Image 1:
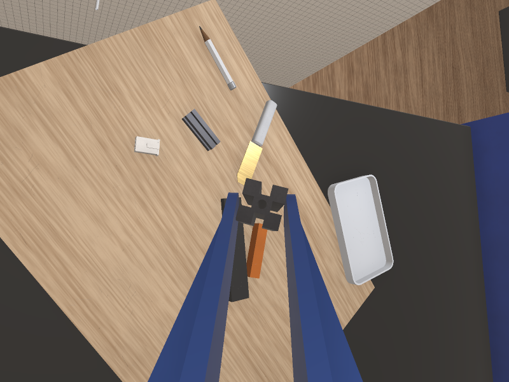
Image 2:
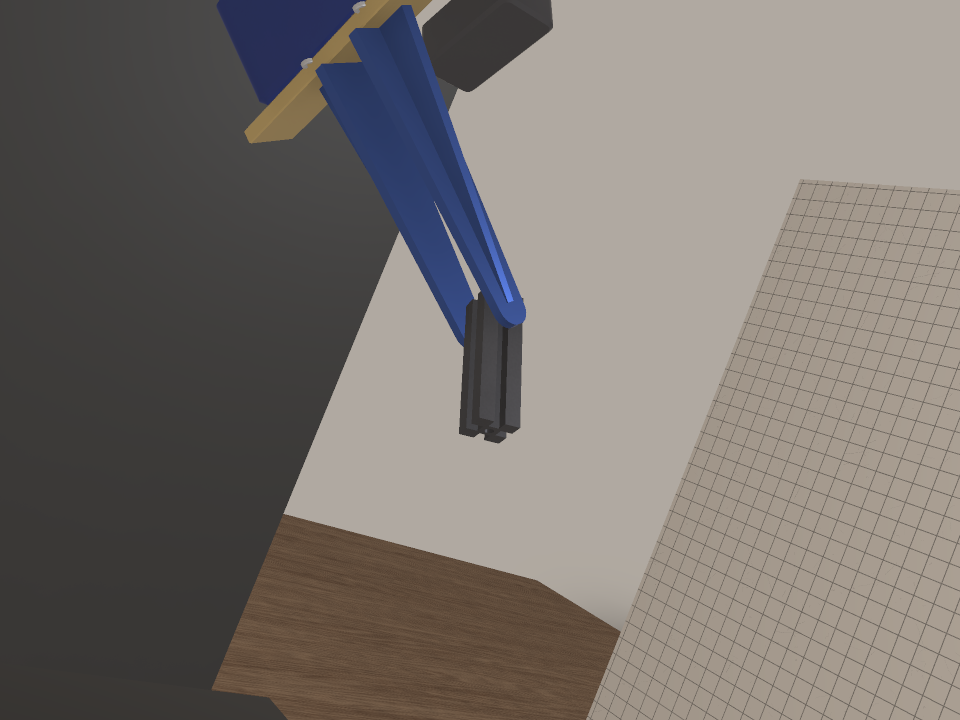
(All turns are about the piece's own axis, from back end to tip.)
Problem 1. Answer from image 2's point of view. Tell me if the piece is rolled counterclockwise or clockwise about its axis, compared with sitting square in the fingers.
counterclockwise

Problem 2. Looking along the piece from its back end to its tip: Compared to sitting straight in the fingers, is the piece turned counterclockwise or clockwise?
clockwise

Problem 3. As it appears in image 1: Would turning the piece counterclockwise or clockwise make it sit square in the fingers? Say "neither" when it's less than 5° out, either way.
counterclockwise

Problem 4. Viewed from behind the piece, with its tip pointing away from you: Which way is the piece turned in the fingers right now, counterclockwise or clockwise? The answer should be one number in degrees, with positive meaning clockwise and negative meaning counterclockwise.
13
